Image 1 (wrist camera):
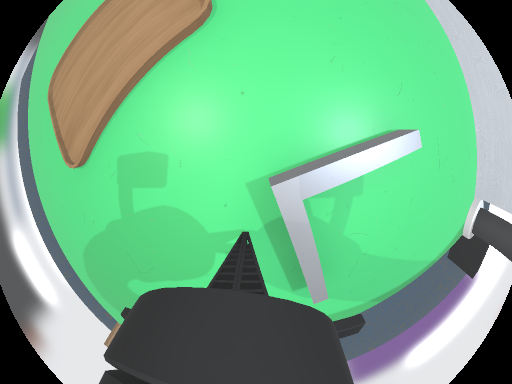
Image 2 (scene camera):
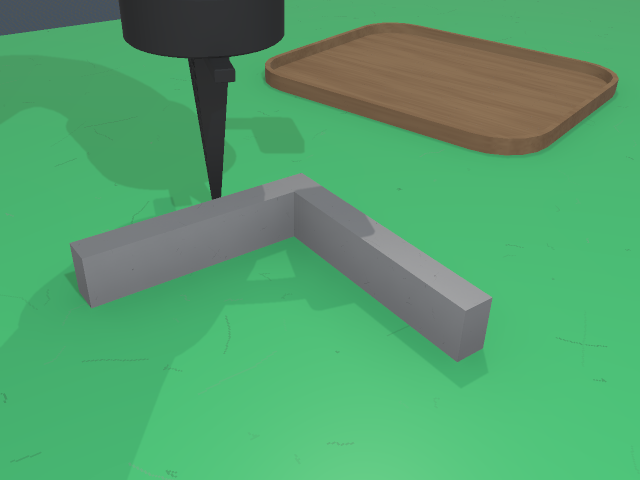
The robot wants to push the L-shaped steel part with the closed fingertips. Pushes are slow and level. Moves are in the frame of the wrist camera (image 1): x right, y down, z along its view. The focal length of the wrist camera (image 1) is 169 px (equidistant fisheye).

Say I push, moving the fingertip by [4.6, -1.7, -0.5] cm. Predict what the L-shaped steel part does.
It slides along with almost no turn.

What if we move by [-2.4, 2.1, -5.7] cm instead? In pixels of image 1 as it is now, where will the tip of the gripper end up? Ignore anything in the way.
[196, 292]

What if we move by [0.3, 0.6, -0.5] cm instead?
[249, 242]
